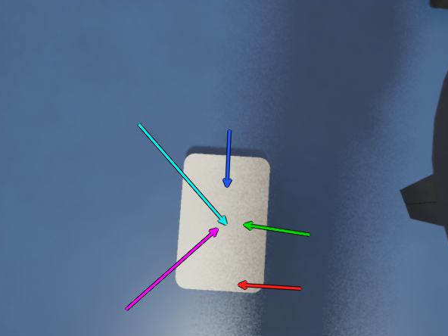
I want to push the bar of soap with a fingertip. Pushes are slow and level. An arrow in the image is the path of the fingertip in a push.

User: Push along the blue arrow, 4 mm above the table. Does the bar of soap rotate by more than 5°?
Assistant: No.
